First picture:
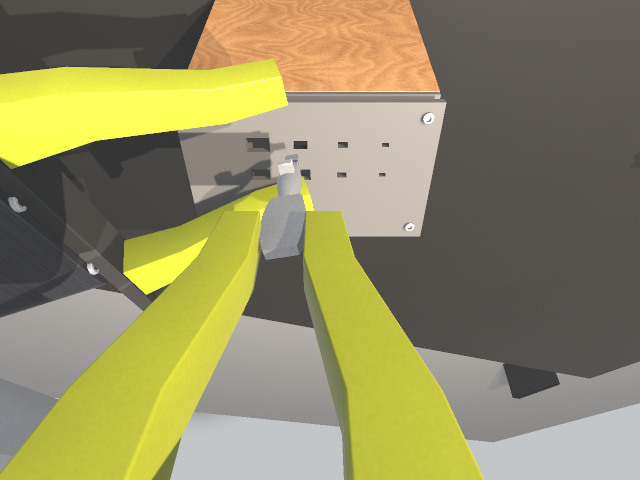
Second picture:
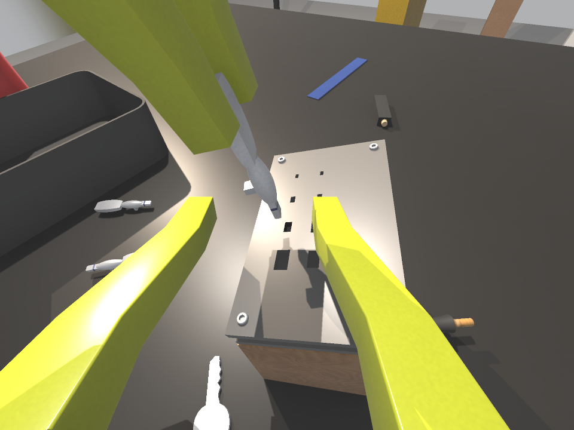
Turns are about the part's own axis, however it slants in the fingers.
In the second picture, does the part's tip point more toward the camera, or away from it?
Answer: away

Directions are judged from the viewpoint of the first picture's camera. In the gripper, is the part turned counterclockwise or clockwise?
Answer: counterclockwise

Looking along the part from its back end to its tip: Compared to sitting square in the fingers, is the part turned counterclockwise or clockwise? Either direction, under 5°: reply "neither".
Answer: counterclockwise
